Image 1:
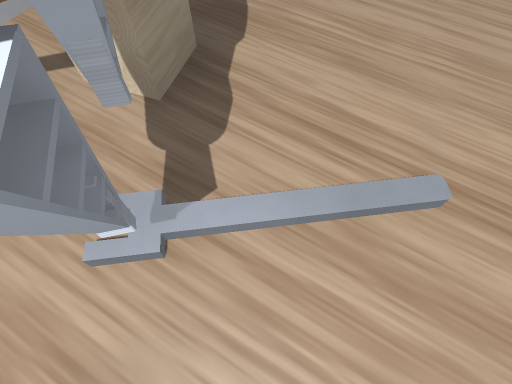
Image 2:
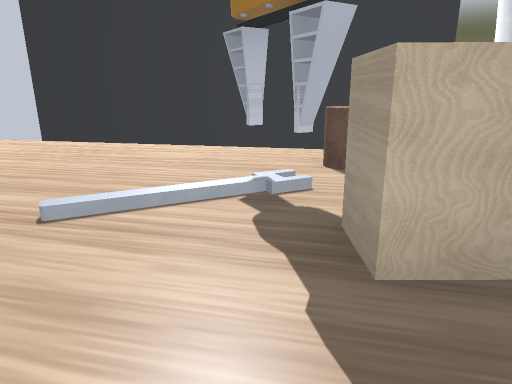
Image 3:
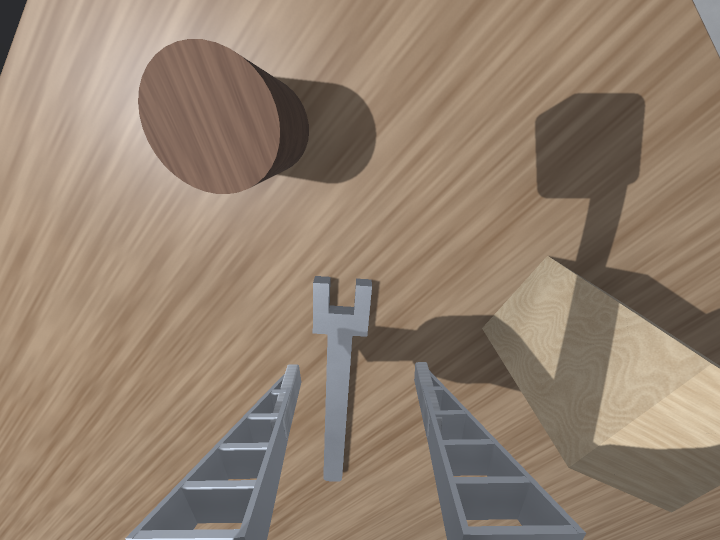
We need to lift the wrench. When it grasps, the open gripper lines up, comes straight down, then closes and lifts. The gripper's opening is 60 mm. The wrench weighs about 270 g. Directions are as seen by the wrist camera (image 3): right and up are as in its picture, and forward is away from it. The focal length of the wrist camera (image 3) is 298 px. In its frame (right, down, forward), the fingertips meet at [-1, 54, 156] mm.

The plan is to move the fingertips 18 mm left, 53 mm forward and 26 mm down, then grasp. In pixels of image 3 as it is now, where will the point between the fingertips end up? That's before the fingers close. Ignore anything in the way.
[332, 383]

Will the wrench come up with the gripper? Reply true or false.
false

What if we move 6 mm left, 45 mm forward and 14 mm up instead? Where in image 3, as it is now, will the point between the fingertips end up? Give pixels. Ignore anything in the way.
[349, 328]

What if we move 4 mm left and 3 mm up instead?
[349, 366]

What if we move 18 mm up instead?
[357, 337]
